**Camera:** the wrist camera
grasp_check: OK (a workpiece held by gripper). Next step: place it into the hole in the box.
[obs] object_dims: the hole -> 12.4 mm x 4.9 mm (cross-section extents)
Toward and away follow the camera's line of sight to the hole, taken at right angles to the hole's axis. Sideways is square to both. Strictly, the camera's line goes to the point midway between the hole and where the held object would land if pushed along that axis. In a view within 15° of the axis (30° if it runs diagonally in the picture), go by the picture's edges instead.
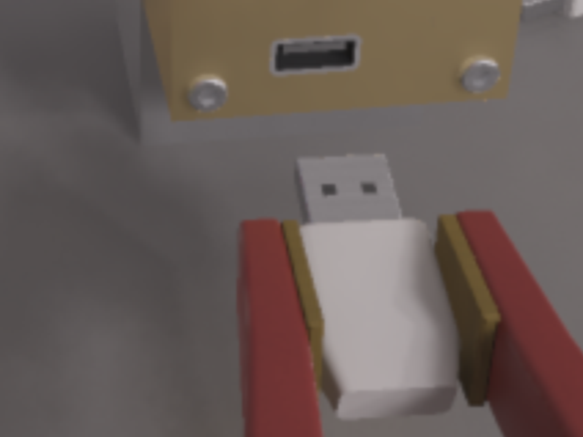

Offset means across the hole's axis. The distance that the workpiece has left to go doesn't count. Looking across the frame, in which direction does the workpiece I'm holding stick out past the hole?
To the left.
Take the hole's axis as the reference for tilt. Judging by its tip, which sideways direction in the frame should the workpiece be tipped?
Left
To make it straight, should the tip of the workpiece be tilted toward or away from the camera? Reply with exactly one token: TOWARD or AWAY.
AWAY
